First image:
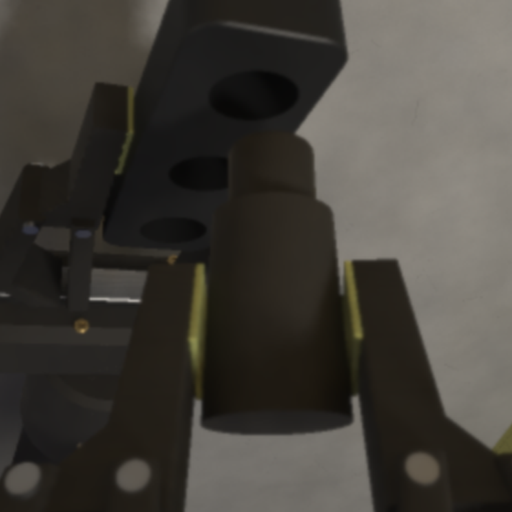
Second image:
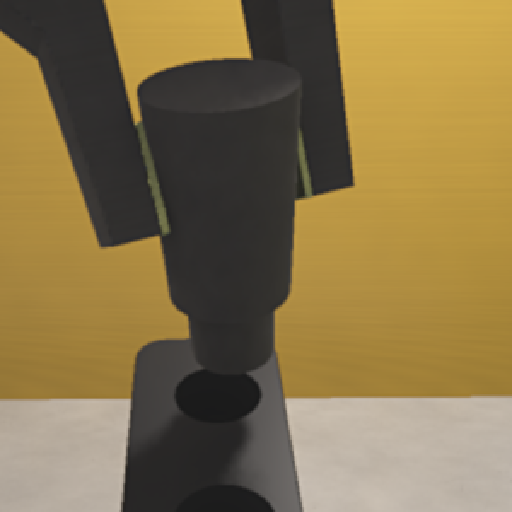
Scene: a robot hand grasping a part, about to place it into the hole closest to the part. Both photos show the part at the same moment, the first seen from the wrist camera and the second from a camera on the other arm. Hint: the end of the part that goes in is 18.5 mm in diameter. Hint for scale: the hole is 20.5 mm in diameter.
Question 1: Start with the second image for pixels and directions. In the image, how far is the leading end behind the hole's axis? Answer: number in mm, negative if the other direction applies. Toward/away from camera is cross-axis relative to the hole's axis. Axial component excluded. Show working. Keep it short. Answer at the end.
The second image: leading end at (233, 349), hole at (217, 393)
The first image: leading end at (271, 151), hole at (253, 96)
Let g be the gap along the axis, d the offset away from the second image's camera, and s the offset to the right in the second image
s ≈ 3.6 mm
In the second image it looks 9.7 mm out along the axis: 0.77 g + 0.64 d - 0.01 s = 9.7
In the first image it looks 12.0 mm out along the axis: 0.84 g - 0.5 d + 0.21 s = 12.0
Solving: g = 13.1 mm, d = -0.5 mm
Answer: -0.5
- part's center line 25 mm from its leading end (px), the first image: (273, 260)
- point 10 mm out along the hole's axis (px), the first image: (256, 135)
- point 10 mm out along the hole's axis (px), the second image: (217, 359)
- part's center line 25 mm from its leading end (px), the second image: (227, 248)
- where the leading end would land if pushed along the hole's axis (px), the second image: (233, 395)
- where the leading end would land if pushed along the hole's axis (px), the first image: (267, 100)
